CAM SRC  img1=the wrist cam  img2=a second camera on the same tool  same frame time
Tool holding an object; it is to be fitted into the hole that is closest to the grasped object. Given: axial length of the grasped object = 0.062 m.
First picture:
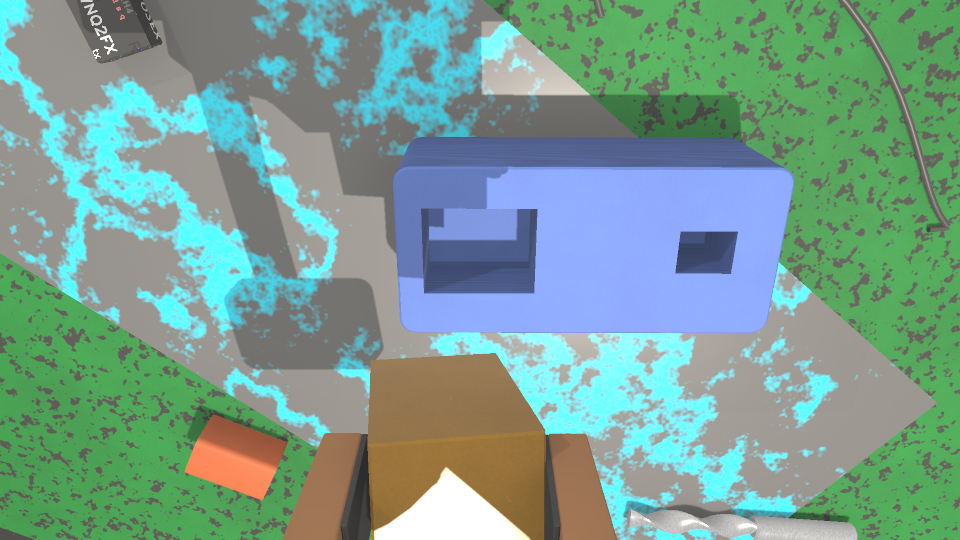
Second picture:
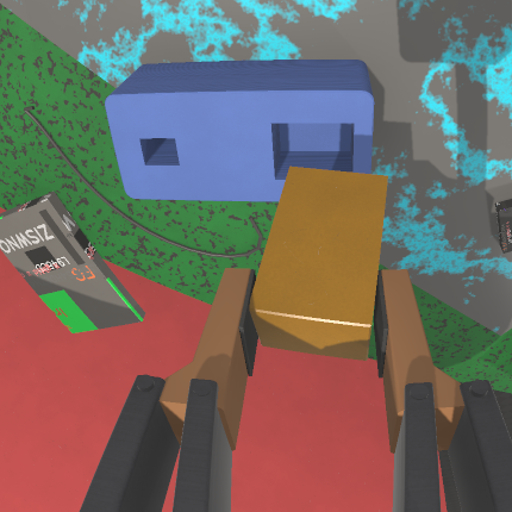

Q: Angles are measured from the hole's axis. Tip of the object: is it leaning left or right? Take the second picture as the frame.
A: Right.
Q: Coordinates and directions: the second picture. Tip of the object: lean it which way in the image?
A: Left
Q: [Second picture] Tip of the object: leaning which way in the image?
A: Right
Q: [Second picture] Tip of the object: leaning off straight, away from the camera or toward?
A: Toward
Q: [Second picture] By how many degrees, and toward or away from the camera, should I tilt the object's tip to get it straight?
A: 15 degrees, away from the camera.
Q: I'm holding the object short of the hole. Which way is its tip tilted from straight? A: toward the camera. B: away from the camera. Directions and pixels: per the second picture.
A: A
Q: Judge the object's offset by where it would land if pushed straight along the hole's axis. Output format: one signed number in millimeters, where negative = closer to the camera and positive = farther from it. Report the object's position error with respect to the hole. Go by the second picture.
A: -21
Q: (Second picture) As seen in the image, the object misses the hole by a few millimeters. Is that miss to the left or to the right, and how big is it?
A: To the right, 12 mm
